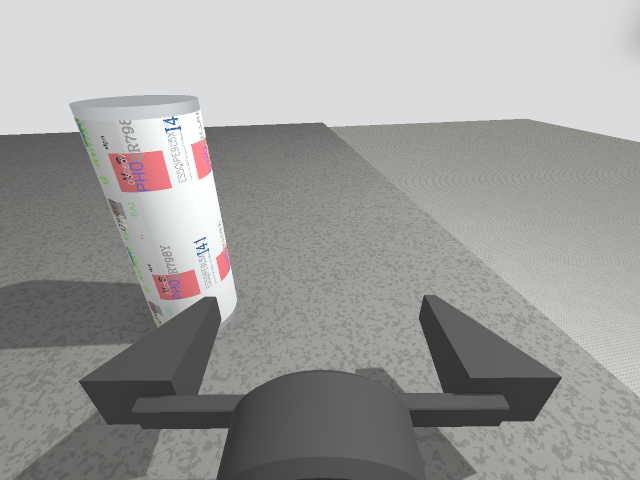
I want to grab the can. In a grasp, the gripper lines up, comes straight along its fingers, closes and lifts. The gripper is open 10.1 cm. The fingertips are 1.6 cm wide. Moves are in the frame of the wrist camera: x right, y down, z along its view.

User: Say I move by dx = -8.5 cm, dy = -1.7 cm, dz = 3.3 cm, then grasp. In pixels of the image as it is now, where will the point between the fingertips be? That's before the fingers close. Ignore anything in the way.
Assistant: [180, 267]

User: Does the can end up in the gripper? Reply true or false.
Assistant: true
